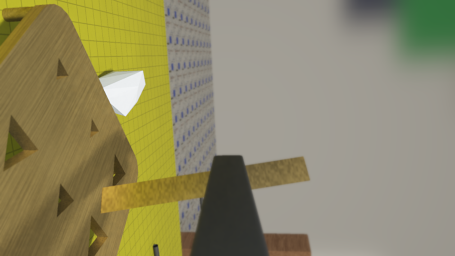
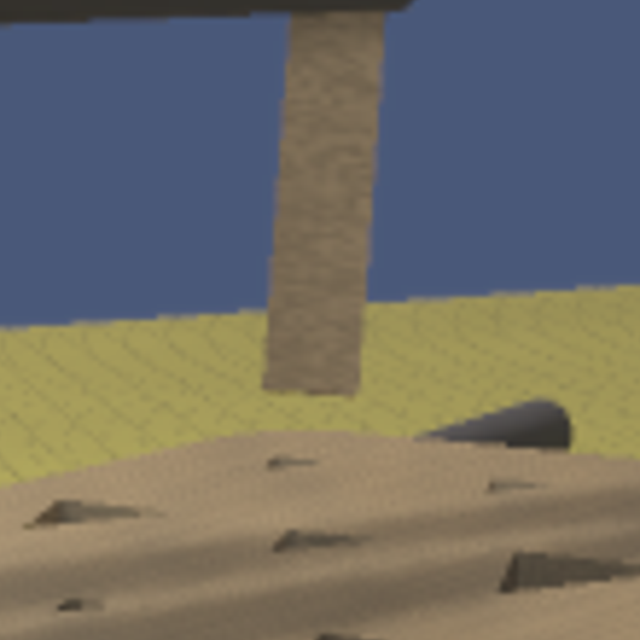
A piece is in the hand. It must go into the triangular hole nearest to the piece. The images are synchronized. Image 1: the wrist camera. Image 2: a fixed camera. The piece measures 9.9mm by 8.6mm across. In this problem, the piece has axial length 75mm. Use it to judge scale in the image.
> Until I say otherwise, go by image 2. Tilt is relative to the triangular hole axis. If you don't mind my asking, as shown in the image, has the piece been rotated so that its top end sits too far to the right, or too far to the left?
Its top end sits 6° too far to the right.

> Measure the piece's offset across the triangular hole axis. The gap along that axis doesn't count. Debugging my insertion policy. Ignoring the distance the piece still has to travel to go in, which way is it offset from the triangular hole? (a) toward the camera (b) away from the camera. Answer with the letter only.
a

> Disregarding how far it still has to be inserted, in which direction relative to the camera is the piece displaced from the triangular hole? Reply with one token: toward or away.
toward

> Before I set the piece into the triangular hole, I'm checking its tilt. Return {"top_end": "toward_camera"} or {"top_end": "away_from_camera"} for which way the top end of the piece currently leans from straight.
{"top_end": "away_from_camera"}
